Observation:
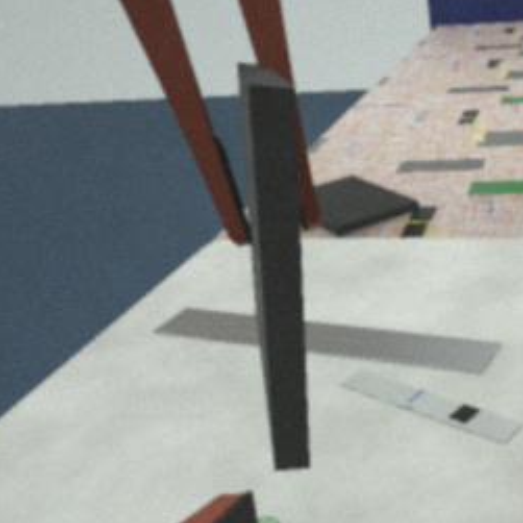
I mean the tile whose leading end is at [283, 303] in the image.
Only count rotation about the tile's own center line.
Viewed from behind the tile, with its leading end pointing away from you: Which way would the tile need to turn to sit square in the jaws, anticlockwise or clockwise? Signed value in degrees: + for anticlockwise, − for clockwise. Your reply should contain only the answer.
-15
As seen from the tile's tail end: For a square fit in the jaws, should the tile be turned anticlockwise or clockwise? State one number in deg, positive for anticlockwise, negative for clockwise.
-15
